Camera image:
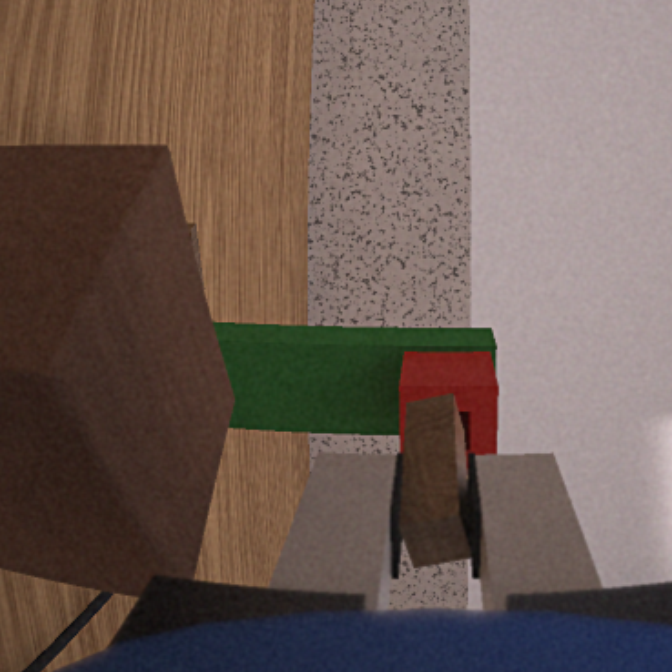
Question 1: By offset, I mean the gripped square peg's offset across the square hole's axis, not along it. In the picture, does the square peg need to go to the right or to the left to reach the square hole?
It needs to go to the right.

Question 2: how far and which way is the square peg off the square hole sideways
2.4 mm left

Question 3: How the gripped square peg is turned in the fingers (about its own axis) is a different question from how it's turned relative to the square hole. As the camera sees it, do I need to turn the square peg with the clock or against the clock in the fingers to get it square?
with

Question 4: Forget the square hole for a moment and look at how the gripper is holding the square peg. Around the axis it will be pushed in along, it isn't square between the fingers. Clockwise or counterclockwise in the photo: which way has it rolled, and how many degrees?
counterclockwise, 14 degrees

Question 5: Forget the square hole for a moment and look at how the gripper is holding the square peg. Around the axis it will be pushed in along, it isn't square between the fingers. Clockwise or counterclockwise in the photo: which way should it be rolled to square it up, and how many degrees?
clockwise, 14 degrees

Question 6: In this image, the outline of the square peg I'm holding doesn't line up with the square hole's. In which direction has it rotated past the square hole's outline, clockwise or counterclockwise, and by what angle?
Counterclockwise, 14°.

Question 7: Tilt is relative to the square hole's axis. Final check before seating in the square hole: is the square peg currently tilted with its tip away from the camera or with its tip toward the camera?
It is tilted with its tip 9° toward the camera.

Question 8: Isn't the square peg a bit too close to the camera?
Yes

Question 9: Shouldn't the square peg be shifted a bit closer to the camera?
No
